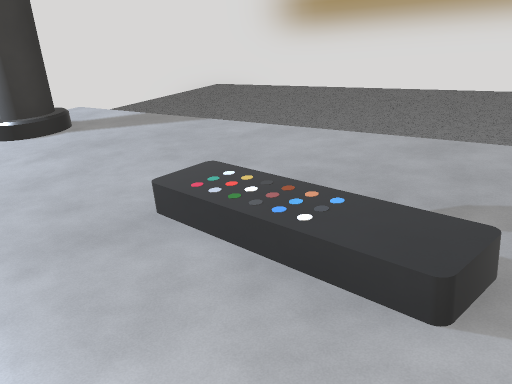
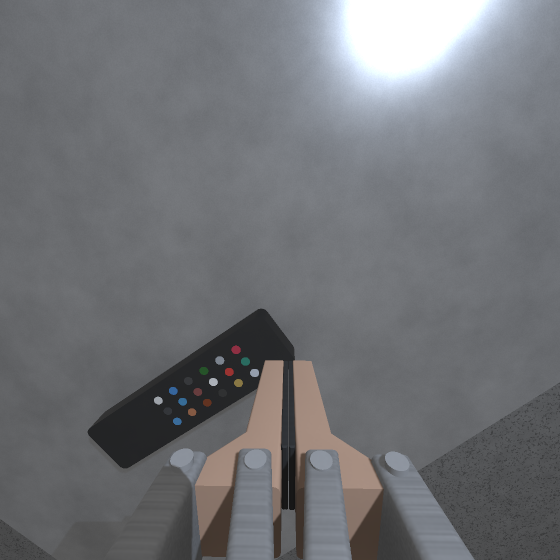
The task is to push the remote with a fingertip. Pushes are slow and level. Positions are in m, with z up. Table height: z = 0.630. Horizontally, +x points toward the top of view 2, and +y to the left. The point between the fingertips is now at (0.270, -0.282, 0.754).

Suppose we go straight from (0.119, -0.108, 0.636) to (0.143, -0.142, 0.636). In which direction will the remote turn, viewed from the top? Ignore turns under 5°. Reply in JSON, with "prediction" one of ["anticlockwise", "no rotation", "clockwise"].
{"prediction": "no rotation"}
